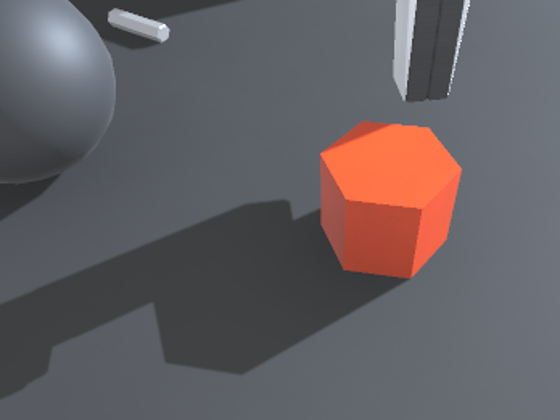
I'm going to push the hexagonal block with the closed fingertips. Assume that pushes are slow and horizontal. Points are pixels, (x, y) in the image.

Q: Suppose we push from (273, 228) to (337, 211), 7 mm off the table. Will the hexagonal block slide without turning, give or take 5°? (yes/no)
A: no
